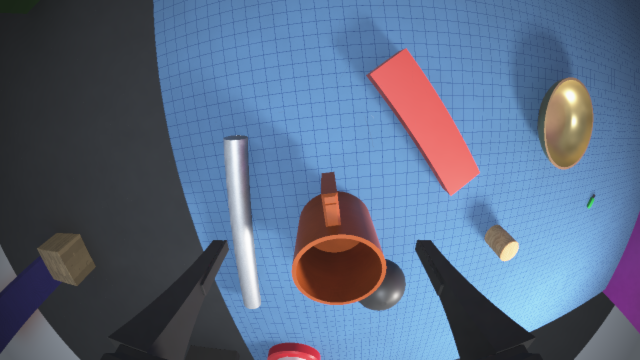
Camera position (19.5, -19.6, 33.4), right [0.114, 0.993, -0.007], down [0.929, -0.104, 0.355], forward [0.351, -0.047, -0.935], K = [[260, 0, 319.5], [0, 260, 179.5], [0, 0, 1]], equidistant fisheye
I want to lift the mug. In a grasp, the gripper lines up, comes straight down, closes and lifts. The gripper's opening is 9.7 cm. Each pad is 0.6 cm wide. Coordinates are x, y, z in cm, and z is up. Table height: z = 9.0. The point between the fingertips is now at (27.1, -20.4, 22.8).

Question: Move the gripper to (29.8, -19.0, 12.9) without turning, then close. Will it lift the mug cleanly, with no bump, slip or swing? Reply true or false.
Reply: true

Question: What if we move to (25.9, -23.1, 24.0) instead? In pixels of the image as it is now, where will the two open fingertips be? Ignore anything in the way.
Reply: (168, 239) and (368, 247)

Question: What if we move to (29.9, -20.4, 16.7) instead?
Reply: (262, 230) and (389, 229)

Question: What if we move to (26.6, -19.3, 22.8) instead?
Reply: (246, 236) and (436, 234)

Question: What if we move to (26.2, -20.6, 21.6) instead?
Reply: (227, 219) and (406, 219)

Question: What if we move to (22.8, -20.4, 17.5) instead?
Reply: (239, 141) and (390, 141)

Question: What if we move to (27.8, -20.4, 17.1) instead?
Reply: (255, 208) and (390, 207)

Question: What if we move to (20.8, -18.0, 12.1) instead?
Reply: (283, 99) and (401, 100)

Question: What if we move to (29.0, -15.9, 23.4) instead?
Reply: (318, 277) and (486, 264)
